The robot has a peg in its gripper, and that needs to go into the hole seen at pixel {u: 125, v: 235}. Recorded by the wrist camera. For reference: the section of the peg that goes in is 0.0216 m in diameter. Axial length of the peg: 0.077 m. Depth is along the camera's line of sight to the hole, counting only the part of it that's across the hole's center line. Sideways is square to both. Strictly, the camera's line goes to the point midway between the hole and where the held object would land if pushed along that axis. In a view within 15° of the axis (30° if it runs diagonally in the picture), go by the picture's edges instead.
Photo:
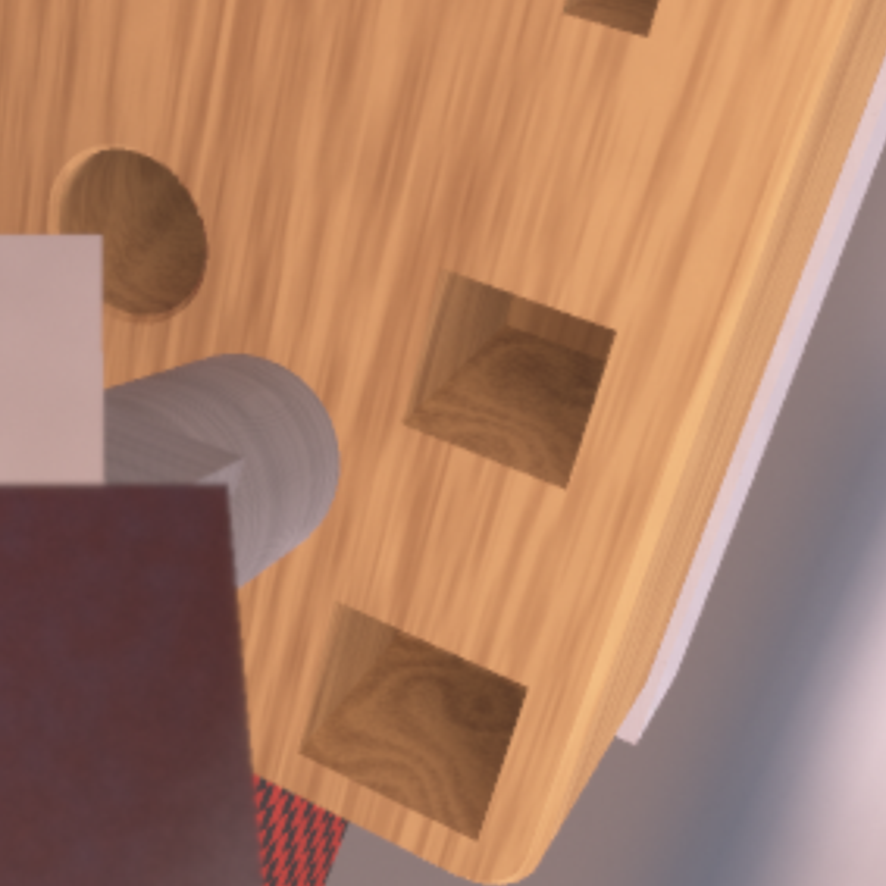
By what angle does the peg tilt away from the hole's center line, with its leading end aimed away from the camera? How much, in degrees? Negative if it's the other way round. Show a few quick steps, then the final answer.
Leading end at (236, 459)
10 mm back along its center line: (205, 474)
If it were straight, that would be at (187, 500)
The difference has a component of 25.2 px closer to the camera
At about 7.91 px/mm, that's 25.2 / 7.91 = 3.2 mm
Its back end leans asin(3.2 / 10) = 19° that way, so its leading end points farther from the camera
=> 19
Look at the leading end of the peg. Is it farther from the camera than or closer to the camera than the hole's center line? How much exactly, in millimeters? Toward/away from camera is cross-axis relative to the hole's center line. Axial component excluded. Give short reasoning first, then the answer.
Leading end at (236, 459), hole at (125, 235)
Gap along the axis ≈ 41.0 mm
Pushed straight in, it lands at (399, 319)
Its miss has a component of 176.4 px closer to the camera
Scale that way ≈ 6.73 px/mm
Offset = 176.4 / 6.73 = 26.2 mm
=> Closer, 26.2 mm
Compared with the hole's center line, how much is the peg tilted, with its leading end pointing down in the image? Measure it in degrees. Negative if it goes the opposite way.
7
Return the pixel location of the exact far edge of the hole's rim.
(73, 277)
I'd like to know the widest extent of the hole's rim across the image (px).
174 px
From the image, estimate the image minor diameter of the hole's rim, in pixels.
137 px
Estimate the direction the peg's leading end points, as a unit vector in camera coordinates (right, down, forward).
[0.37, -0.18, 0.91]
